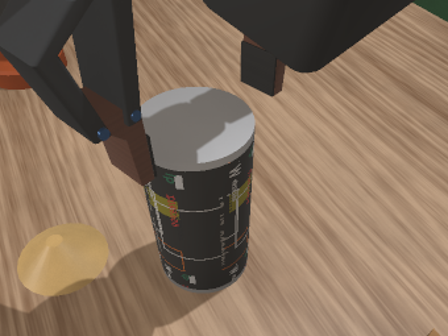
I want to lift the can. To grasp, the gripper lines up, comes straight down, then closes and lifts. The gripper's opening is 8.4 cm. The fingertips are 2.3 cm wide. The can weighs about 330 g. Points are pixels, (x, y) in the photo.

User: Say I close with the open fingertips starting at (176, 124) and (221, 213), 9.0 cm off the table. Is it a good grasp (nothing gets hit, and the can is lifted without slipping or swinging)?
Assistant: Yes
